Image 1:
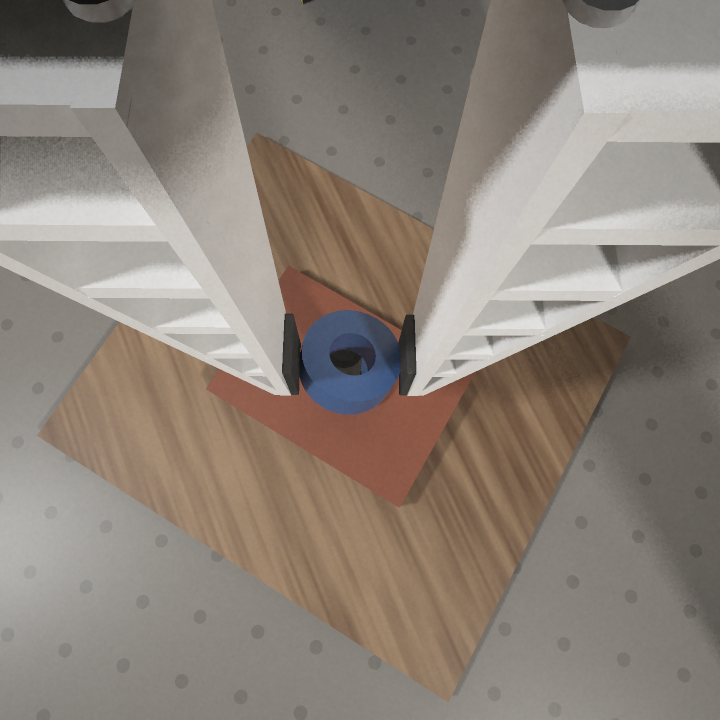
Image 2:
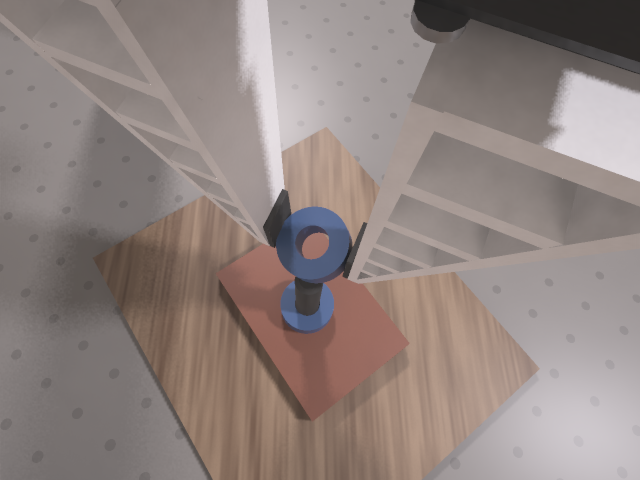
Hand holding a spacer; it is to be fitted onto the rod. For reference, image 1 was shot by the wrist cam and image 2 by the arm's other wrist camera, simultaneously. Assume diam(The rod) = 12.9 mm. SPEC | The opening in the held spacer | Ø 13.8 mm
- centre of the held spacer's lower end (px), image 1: (346, 369)
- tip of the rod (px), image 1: (344, 348)
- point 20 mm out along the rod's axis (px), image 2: (310, 264)
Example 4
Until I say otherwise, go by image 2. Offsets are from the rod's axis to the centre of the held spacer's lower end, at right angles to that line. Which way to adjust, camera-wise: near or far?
Near.
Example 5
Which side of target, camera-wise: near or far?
Far.
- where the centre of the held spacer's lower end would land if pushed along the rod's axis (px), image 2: (316, 259)
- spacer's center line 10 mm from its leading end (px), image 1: (352, 355)
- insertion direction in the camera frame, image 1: [-0.01, 0.21, 0.98]
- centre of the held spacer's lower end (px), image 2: (317, 248)
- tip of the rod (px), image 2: (309, 279)
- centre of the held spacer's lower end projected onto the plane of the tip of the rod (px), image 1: (346, 377)
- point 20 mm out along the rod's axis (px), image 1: (343, 331)
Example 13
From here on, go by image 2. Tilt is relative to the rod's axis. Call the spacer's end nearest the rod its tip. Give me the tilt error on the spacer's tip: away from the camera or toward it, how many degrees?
Away from the camera, 9.6°
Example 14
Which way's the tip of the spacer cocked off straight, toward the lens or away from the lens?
Away
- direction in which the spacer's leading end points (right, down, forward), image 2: [0.21, 0.25, 0.95]
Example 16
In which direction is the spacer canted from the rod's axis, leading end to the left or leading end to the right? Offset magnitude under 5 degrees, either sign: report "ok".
right
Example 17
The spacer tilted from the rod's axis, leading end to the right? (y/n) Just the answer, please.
yes
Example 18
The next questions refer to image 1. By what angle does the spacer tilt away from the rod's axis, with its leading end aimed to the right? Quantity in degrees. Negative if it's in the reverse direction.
-10.2
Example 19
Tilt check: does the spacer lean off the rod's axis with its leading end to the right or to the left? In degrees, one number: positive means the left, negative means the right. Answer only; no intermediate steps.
10.2
